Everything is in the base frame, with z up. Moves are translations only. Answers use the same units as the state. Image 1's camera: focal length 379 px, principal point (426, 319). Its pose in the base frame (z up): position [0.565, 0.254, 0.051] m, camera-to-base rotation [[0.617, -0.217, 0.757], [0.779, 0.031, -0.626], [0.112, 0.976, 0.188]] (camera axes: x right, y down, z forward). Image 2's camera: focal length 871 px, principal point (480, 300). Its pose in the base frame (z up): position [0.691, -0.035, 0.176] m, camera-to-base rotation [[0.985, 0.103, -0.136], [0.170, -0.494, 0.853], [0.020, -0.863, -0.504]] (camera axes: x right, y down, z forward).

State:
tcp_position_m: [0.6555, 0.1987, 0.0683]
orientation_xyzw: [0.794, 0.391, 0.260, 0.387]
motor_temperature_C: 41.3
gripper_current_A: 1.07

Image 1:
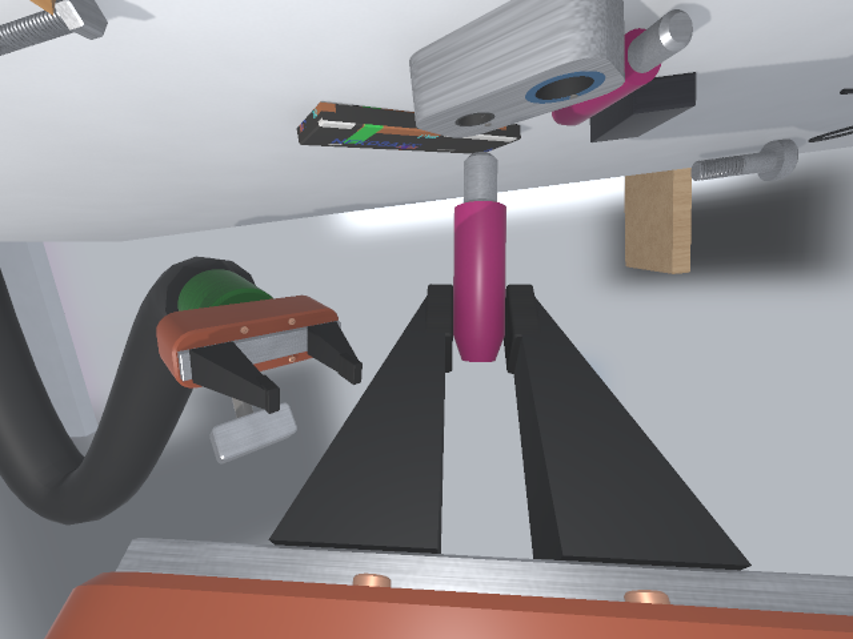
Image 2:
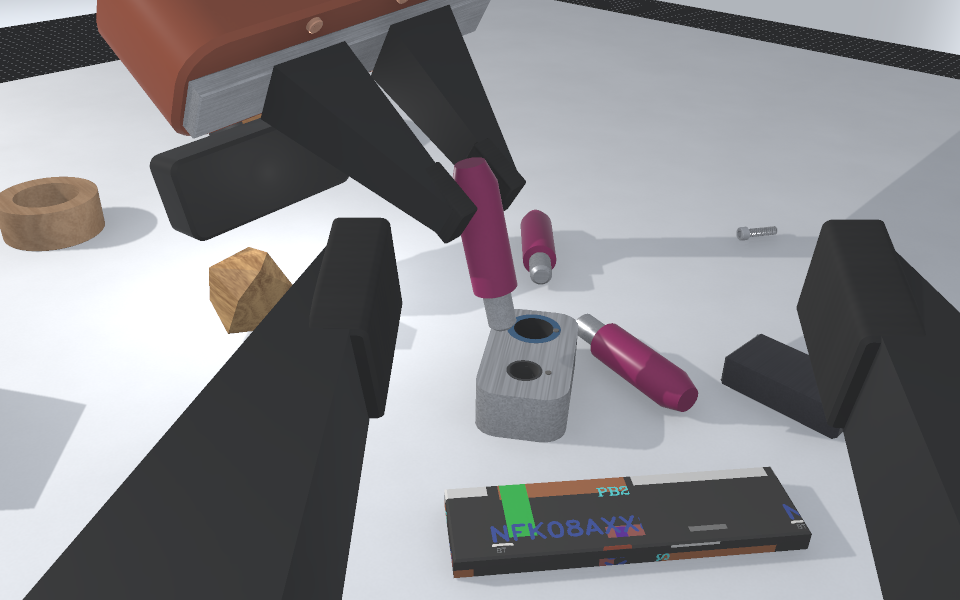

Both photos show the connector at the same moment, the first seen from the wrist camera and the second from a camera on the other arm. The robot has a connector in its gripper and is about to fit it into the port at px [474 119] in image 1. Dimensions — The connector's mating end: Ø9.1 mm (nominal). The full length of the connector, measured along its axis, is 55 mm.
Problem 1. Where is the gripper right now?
[0.6555, 0.1987, 0.0683]
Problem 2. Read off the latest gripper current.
1.07 A
